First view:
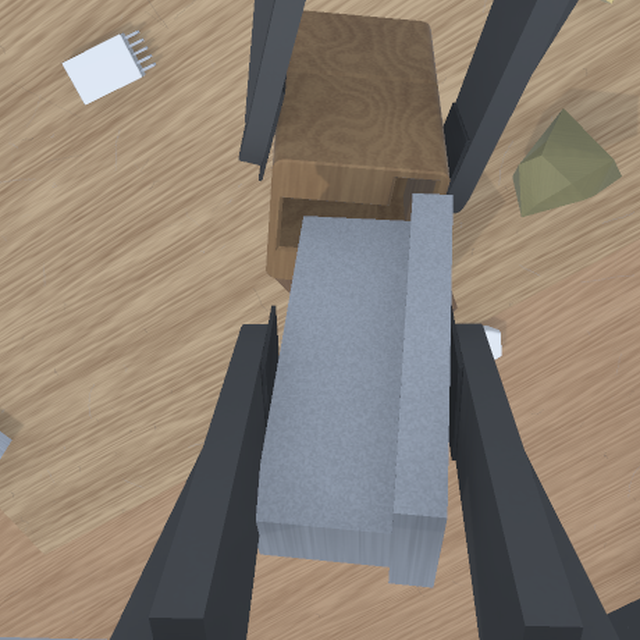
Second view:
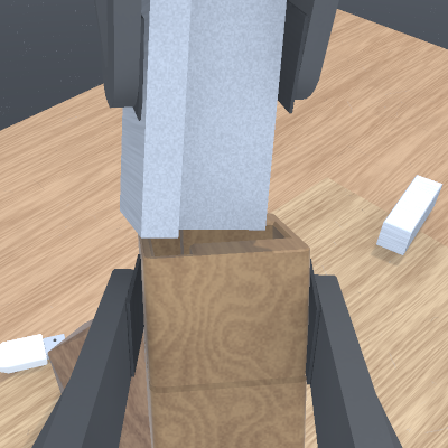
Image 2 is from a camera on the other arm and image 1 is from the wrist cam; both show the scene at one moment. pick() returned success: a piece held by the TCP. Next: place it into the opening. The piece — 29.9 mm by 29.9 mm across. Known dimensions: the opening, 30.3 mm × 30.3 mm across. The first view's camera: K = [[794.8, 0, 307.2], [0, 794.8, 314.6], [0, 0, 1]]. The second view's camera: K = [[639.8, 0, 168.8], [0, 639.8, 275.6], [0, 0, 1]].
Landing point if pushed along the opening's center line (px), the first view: [375, 234]
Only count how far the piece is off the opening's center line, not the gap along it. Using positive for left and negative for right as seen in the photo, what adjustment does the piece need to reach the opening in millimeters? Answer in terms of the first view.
+4.9 mm
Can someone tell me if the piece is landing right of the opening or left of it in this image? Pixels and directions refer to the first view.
It's landing right of it.
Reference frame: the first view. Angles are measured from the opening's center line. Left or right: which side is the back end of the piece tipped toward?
Left
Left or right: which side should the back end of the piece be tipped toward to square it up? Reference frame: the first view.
Right
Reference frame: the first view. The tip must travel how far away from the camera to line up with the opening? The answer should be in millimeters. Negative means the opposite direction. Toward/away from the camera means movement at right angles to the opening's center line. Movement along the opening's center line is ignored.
-1.5
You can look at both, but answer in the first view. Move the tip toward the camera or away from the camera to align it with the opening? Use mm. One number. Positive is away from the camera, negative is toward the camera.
-1.5
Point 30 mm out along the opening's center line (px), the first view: [353, 343]
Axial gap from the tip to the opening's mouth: 2.5 mm
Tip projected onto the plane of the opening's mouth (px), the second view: [193, 233]
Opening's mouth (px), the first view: [351, 230]
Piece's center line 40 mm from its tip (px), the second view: [204, 39]
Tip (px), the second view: [193, 223]
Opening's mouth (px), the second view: [215, 233]
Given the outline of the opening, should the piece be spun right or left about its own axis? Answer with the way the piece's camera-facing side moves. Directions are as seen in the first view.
Right
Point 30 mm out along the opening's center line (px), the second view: [213, 99]
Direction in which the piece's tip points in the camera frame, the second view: [-0.05, 0.96, 0.28]
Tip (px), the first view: [375, 243]
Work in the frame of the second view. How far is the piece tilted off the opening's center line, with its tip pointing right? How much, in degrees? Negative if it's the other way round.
-5.1
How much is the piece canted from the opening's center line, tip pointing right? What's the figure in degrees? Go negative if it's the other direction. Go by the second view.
-5.1
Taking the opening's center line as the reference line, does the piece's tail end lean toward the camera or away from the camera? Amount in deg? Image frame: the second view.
Away, 2.5°
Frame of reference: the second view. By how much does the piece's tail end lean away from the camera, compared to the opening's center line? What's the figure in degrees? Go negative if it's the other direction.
2.5
